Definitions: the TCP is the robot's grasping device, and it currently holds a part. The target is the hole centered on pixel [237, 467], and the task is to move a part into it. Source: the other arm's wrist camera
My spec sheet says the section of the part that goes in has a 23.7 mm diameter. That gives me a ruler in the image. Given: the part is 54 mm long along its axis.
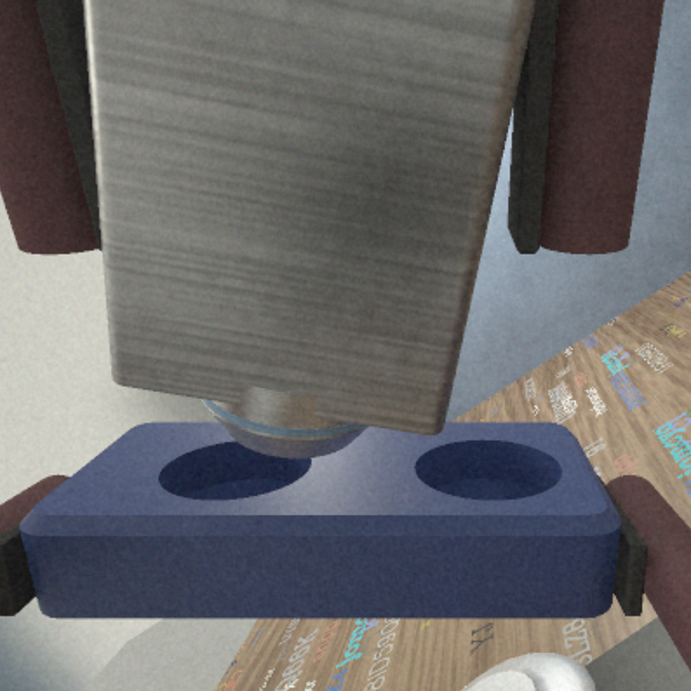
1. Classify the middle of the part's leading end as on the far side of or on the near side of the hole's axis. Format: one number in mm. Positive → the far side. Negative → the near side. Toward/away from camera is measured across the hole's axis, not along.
-20
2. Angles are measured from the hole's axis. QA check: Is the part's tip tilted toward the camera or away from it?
The tip is tilted 13° away from the camera.
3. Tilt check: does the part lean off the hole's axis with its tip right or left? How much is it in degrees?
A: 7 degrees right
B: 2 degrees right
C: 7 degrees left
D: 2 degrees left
C
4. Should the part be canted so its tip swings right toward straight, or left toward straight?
Right
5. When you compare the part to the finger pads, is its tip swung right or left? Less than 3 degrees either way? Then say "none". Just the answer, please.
Left
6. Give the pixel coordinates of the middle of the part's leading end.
[292, 420]
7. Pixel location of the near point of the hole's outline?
[237, 499]
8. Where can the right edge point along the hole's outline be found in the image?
[311, 458]
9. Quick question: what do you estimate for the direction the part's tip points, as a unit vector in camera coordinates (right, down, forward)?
[-0.18, 0.85, 0.49]
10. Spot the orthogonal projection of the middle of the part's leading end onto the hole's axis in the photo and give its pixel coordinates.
[228, 384]
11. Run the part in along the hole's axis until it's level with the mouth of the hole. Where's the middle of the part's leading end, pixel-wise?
[300, 515]
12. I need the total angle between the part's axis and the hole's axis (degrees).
14 degrees
